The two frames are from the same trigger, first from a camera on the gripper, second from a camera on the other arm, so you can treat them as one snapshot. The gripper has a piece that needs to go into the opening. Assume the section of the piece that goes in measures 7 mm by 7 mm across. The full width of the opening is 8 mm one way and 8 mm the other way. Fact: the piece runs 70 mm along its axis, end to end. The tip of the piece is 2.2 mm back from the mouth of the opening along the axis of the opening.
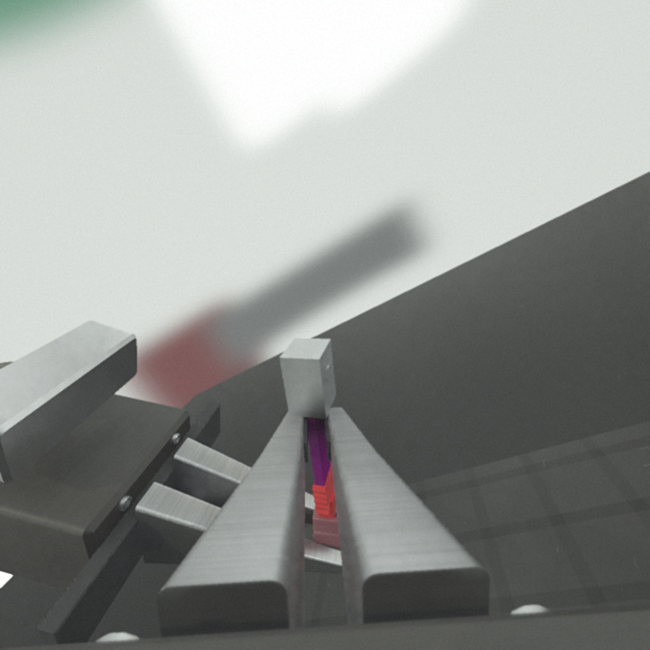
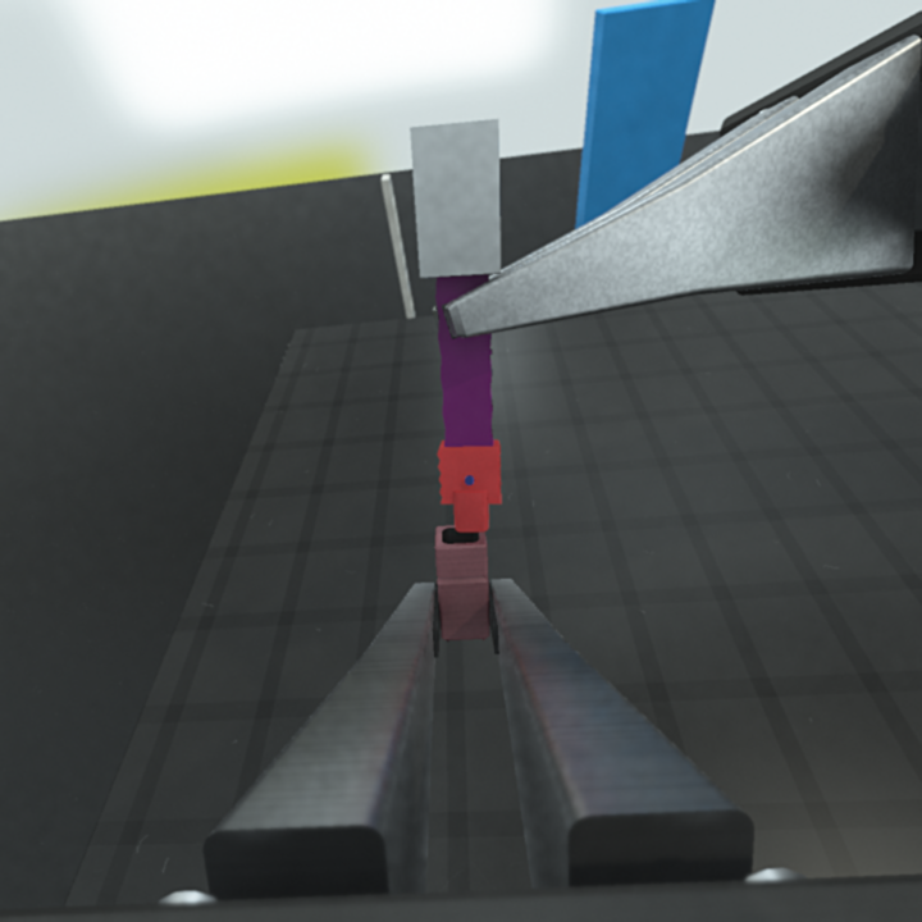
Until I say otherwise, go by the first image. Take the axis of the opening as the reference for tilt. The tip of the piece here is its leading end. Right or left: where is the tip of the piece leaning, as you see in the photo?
right
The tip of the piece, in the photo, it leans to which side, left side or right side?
right
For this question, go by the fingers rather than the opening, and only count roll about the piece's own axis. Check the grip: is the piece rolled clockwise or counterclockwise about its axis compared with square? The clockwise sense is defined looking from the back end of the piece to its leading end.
clockwise
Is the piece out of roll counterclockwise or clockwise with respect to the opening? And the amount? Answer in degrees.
clockwise, 7 degrees
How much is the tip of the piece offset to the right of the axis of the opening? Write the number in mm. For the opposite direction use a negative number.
-0.2
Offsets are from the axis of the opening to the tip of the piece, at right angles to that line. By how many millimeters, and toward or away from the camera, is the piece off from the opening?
2.7 mm toward the camera.
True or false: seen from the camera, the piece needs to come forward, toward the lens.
False
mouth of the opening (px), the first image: [328, 507]
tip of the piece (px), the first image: [327, 509]
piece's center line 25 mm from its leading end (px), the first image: [321, 460]
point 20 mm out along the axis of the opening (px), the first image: [326, 470]
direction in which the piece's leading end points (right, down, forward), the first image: [0.11, 0.91, 0.40]
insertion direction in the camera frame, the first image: [0.04, 0.91, 0.41]
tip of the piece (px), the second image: [472, 524]
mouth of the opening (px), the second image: [460, 535]
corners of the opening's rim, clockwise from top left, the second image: [442, 528], [477, 526], [480, 542], [441, 544]
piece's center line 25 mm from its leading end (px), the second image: [467, 410]
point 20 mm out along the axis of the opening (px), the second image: [455, 445]
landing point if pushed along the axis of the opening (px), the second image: [472, 533]
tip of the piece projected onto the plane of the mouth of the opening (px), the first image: [327, 513]
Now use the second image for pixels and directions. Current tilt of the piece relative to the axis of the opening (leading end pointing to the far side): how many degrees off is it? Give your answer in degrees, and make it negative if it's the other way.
4
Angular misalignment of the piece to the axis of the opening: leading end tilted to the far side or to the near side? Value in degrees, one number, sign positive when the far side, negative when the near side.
4
